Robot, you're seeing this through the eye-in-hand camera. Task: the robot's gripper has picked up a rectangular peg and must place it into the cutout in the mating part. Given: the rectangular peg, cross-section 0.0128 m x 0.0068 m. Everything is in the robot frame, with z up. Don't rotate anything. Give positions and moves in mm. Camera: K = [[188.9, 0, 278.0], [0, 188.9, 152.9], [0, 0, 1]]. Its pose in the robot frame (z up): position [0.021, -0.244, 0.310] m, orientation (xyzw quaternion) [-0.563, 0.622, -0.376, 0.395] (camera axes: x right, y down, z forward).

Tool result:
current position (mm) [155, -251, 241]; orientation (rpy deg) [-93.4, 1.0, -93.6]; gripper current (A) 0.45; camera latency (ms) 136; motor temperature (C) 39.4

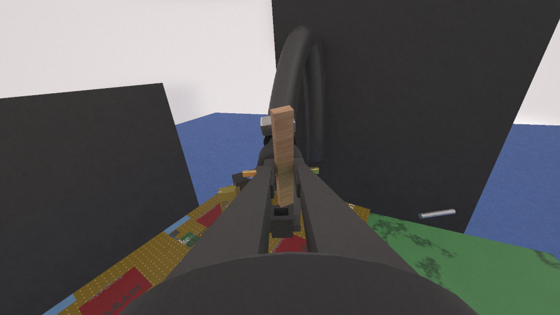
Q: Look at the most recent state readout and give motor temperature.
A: 39.4 C

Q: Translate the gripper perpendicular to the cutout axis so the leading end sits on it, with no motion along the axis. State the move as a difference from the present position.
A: [5, 5, 1]

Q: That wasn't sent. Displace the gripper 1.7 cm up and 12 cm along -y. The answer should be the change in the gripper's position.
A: [0, -120, 17]
